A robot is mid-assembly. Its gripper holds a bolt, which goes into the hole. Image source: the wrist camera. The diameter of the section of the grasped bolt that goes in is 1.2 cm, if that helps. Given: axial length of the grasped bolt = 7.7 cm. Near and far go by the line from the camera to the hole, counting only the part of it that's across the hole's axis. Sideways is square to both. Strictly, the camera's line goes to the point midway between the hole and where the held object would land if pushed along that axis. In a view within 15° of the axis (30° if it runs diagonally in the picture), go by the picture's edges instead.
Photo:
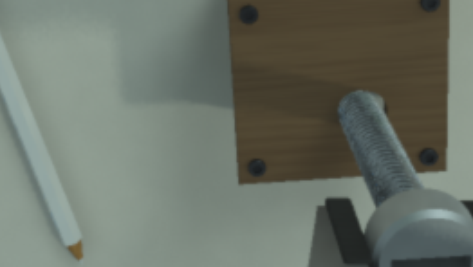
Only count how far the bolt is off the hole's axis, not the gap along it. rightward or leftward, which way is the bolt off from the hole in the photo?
leftward

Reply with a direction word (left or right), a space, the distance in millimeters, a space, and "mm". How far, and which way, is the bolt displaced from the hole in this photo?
left 1.2 mm

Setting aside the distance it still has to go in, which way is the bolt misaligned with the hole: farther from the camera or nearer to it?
Nearer

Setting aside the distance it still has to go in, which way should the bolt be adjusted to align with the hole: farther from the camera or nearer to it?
Farther

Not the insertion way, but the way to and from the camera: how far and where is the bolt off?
2.2 mm too close to the camera
